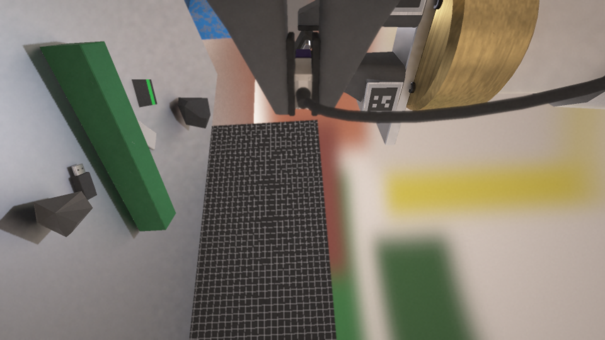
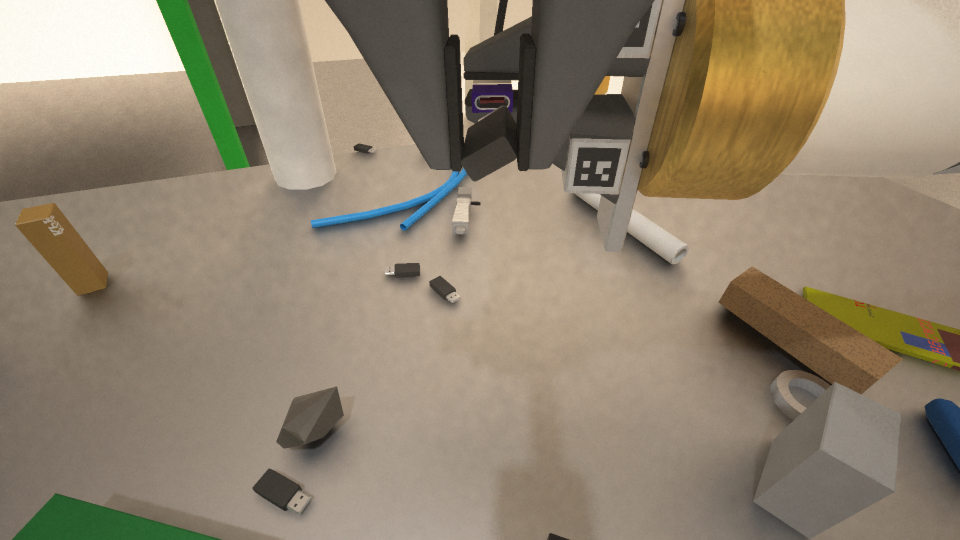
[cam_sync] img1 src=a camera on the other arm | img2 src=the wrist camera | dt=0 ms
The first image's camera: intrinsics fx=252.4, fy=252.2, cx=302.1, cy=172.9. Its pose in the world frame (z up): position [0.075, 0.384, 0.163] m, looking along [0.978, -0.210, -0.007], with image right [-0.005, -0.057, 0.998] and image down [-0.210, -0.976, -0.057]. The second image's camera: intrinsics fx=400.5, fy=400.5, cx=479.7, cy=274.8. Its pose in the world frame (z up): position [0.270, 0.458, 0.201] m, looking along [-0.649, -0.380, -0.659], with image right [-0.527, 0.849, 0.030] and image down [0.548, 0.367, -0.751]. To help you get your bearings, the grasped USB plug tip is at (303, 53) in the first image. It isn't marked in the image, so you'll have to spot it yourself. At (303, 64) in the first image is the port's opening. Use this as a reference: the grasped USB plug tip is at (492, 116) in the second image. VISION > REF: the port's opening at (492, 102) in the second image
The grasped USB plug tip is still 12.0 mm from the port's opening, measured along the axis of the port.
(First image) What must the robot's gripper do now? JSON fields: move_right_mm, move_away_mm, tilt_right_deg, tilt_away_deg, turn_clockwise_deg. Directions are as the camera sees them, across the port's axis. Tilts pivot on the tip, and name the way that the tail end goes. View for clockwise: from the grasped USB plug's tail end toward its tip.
{"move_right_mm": -0.1, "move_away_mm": 0.0, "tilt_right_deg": 0, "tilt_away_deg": -2, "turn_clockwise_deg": 31}
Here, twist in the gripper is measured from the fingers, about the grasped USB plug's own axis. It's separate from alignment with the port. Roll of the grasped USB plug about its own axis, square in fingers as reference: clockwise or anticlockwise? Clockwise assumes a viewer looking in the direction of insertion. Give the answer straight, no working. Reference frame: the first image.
anticlockwise
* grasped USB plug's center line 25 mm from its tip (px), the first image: (303, 38)
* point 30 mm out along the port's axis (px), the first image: (303, 40)
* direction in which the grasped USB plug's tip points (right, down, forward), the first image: [0.00, 0.65, -0.76]
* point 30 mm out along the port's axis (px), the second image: (492, 145)
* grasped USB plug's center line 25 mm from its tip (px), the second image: (488, 158)
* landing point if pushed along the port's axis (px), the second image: (492, 102)
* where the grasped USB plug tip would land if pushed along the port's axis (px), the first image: (303, 64)
